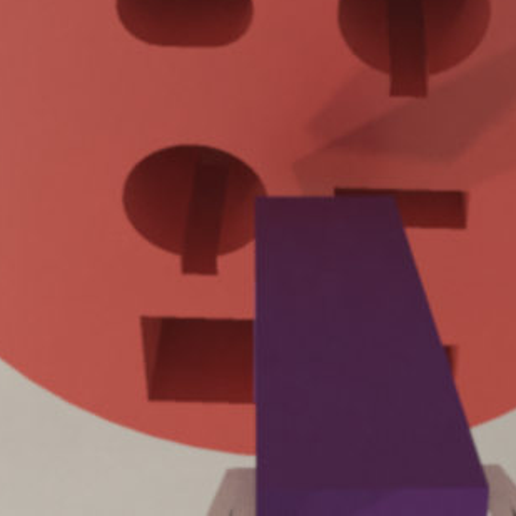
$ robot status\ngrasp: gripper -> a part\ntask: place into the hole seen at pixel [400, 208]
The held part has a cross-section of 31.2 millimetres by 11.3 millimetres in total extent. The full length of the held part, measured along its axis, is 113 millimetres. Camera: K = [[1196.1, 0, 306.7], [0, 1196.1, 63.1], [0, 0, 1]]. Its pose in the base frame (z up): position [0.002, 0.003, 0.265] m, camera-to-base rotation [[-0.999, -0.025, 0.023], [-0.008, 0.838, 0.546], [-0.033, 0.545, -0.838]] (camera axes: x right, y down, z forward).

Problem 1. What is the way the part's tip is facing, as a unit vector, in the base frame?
[0.07, 0.33, -0.94]

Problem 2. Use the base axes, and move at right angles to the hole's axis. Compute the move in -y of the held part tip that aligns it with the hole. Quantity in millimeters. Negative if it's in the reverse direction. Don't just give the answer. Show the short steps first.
Move right ≈ 17.7 mm, along [-1.00, -0.04, 0.00]
Move away from the camera ≈ 5.3 mm, along [-0.04, 1.00, 0.00]
y: 17.7 × -0.04 + 5.3 × 1.0 = 4.6 mm
Answer: -4.6

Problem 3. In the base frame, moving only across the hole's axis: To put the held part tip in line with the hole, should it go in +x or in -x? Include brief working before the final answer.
Move right ≈ 17.7 mm, along [-1.00, -0.04, 0.00]
Move away from the camera ≈ 5.3 mm, along [-0.04, 1.00, 0.00]
x: 17.7 × -1.0 + 5.3 × -0.04 = -17.9 mm
Answer: -x

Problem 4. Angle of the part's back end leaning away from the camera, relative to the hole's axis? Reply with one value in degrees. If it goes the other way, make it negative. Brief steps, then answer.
Tip at (324, 219)
50 mm back along its center line: (339, 318)
If it were straight, that would be at (318, 391)
The difference has a component of 61.4 px toward the camera
At about 3.76 px/mm, that's 61.4 / 3.76 = 16.3 mm
Its back end leans asin(16.3 / 50) = 19° that way, so its tip points away from the camera
Answer: -19

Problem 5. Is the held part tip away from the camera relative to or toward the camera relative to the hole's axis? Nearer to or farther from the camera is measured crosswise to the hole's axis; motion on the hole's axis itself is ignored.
toward

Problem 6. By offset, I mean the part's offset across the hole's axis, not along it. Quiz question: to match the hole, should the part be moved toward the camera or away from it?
Away from it

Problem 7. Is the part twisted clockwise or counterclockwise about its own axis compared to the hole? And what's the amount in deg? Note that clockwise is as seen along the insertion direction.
0°

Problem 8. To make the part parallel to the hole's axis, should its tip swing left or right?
right

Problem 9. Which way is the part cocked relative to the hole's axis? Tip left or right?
left
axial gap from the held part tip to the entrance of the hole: 10.1 mm
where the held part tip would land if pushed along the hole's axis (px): (324, 191)
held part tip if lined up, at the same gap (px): (402, 237)
